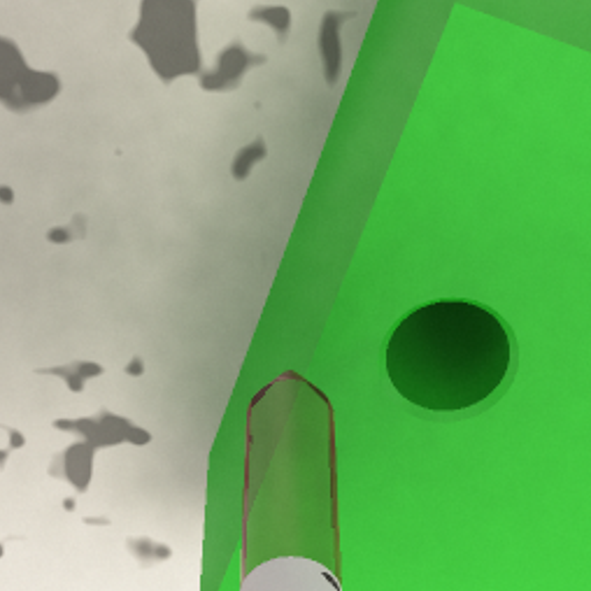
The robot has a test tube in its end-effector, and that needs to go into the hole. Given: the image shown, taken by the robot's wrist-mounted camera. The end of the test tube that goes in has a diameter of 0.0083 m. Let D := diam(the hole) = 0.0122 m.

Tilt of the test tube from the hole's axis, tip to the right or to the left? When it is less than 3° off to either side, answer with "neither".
neither
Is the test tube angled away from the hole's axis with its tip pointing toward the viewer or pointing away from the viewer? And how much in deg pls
Away, 1°
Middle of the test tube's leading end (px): x=290, y=379
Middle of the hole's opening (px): x=448, y=361
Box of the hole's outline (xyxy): [386, 305, 510, 415]
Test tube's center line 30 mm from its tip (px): x=290, y=556
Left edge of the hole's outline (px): x=386, y=366
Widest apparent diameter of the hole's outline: 125 px
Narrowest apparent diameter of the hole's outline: 108 px
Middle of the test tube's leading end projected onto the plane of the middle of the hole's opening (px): x=290, y=370
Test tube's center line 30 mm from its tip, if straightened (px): x=290, y=563
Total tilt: 1°
